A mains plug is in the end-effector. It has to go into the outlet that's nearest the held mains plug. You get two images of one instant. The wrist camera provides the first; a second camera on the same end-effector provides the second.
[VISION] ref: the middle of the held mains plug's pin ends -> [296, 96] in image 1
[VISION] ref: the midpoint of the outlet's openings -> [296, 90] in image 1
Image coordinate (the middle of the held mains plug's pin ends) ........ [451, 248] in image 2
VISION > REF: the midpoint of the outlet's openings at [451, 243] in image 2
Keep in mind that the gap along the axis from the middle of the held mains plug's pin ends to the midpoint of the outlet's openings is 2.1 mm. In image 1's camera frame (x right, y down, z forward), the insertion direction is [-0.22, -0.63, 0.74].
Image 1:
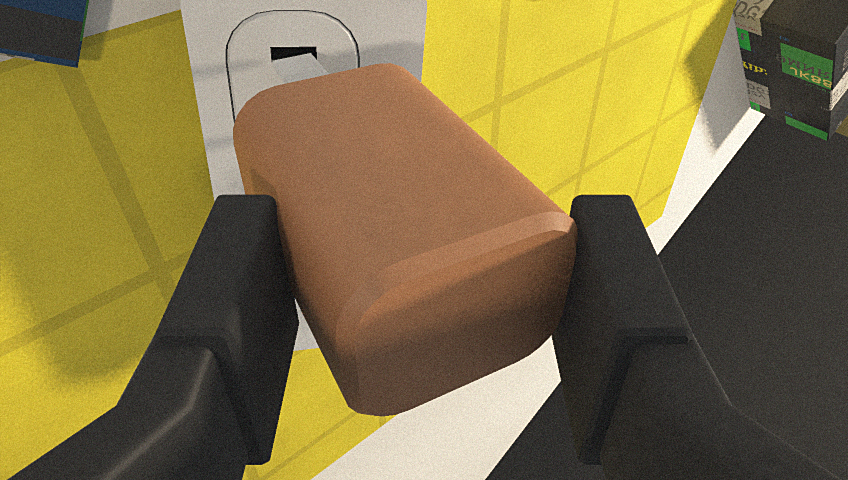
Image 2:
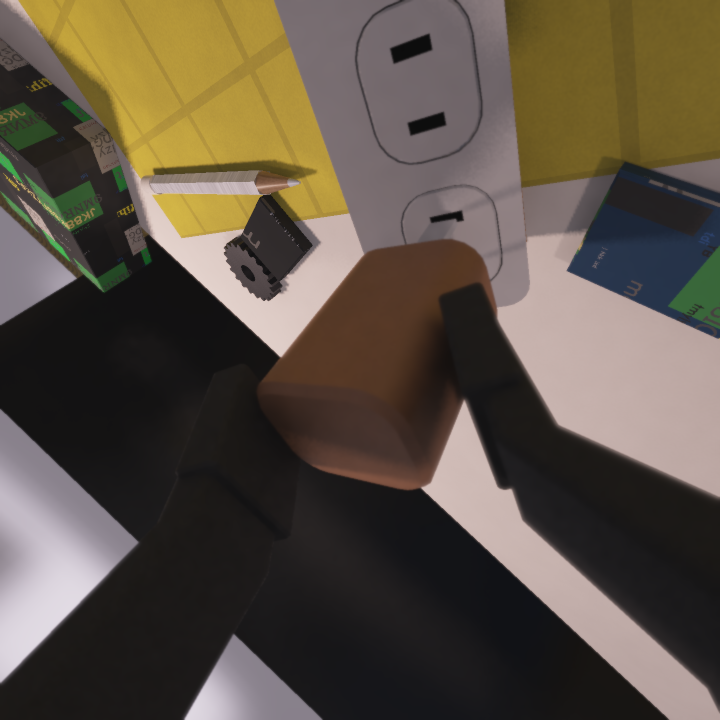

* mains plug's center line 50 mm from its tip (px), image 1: [440, 287]
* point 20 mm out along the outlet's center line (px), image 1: [305, 152]
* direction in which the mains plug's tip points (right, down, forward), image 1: [-0.46, -0.59, 0.66]
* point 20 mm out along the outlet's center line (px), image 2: [445, 292]
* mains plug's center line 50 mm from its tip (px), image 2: [355, 410]
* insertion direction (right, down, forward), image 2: [0.21, -0.68, 0.70]
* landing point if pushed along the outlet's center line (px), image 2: [452, 243]
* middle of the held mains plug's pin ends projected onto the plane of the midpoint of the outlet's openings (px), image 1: [296, 90]

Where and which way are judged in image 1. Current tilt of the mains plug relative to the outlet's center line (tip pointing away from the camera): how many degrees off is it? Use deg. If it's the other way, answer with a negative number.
-1

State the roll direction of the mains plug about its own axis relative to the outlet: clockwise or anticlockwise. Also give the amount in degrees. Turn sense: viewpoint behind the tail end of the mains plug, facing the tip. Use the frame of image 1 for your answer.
anticlockwise, 4 deg

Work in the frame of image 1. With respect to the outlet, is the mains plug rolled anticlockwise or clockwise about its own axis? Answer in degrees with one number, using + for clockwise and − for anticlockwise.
-4
